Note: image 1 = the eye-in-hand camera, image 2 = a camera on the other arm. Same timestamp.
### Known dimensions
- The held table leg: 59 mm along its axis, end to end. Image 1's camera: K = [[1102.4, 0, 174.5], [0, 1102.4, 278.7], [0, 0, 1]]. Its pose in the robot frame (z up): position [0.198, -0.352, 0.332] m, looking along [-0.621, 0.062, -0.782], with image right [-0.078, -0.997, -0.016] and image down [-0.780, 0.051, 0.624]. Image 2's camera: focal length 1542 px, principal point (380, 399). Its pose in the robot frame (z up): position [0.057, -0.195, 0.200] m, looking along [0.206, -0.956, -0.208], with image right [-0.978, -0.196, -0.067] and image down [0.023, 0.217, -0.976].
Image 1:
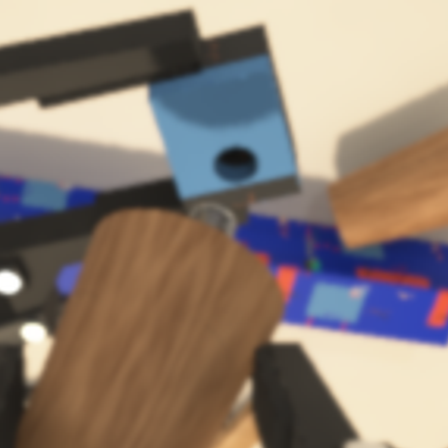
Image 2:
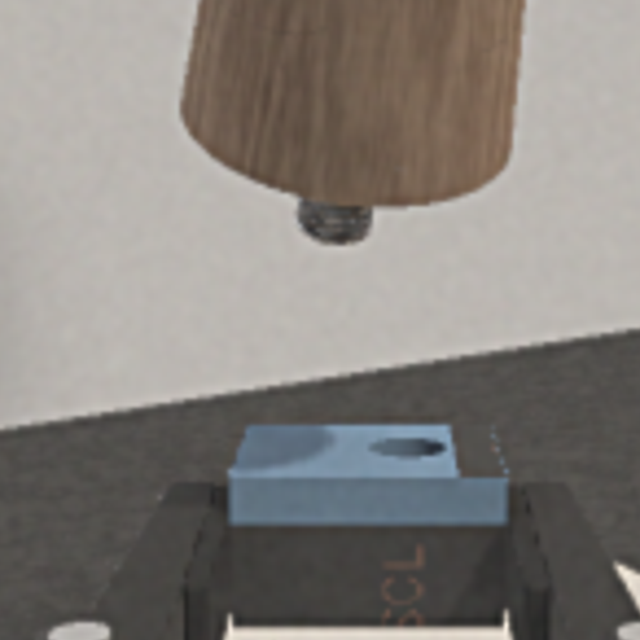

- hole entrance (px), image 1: (236, 164)
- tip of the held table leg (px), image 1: (215, 218)
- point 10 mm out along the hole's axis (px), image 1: (237, 198)
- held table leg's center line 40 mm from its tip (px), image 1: (116, 427)
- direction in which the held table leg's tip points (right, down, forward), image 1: [0.38, -0.78, 0.49]
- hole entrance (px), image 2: (407, 447)
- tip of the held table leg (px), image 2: (332, 227)
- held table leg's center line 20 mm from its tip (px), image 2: (358, 46)
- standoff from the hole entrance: 23.8 mm
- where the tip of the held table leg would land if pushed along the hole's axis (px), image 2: (334, 453)
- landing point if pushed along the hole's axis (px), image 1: (212, 133)
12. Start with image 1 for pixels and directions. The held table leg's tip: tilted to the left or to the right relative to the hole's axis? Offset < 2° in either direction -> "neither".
right
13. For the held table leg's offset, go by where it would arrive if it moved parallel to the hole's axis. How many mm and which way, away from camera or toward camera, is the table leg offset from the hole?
7.1 mm toward the camera.
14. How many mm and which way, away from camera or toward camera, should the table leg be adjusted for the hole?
7.1 mm away from the camera.
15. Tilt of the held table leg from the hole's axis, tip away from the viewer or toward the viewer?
toward
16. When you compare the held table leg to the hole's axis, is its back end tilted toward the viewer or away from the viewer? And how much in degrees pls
away, 14°
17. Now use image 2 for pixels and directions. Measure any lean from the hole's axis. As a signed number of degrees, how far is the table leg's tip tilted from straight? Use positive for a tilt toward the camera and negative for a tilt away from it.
-25°
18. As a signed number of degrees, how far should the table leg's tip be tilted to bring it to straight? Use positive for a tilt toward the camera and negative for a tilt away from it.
+25°
